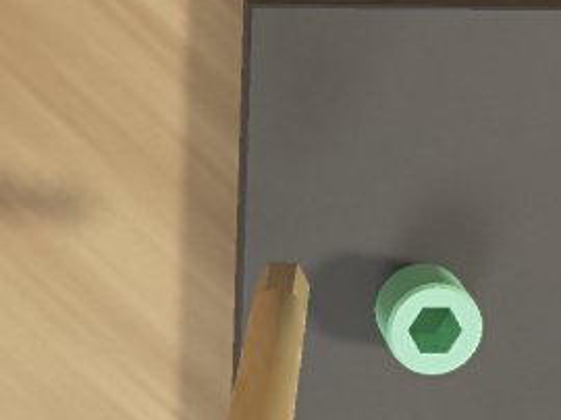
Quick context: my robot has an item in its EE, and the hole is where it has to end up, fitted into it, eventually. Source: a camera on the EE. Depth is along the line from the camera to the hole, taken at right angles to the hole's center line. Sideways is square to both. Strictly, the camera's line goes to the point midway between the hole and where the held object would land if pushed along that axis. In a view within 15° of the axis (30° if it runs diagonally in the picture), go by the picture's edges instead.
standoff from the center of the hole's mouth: 4 mm
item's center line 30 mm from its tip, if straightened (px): [331, 394]

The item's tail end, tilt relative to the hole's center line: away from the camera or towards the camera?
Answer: towards

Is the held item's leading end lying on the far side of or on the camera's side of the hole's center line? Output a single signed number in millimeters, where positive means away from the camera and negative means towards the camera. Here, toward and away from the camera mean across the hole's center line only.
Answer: -13

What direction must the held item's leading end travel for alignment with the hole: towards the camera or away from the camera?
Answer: away
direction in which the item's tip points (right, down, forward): [0.13, -0.23, 0.97]
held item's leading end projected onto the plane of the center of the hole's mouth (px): [278, 271]
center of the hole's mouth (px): [435, 330]

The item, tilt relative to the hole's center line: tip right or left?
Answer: right

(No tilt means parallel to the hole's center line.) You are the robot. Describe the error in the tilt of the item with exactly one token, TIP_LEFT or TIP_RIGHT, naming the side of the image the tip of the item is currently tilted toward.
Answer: TIP_RIGHT
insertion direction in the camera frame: [-0.05, -0.23, 0.97]
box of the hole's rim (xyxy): [408, 306, 461, 353]
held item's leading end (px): [283, 283]
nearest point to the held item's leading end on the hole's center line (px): [443, 343]
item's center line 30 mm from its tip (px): [264, 392]
